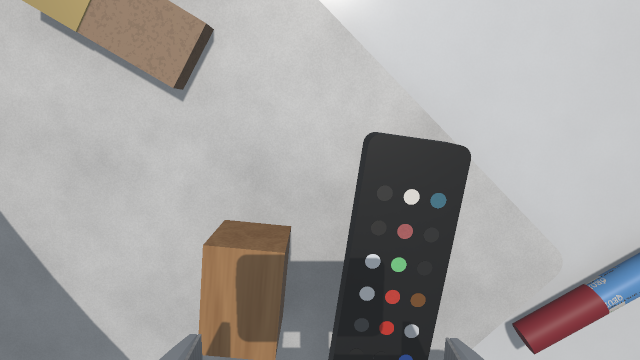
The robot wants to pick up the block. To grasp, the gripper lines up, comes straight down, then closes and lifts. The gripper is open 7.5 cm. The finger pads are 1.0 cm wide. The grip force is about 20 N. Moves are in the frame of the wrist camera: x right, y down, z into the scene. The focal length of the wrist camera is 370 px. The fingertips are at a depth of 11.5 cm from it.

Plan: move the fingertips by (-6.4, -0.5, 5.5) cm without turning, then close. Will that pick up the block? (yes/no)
no

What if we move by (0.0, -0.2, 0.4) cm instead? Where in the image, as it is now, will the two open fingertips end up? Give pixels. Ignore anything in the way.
(205, 336) and (440, 339)

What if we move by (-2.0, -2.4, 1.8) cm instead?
(163, 256) and (371, 260)
